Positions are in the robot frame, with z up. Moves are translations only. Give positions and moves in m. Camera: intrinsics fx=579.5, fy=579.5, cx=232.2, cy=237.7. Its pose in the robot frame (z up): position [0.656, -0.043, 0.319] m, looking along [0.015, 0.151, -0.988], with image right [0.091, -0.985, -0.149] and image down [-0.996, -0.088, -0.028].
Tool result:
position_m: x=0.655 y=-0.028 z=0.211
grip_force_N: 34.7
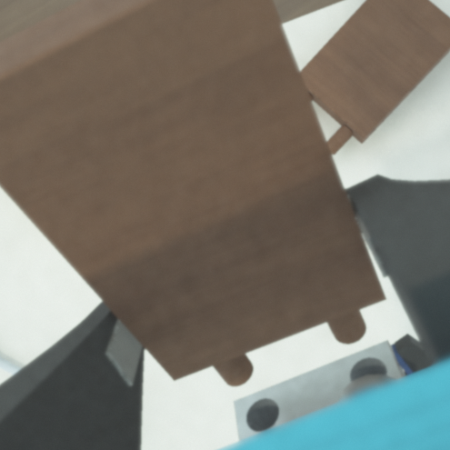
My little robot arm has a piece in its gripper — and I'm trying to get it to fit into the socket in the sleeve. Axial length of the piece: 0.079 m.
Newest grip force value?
34.7 N
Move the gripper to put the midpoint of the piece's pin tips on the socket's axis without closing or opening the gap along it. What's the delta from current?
x=-0.002 y=0.000 z=0.002
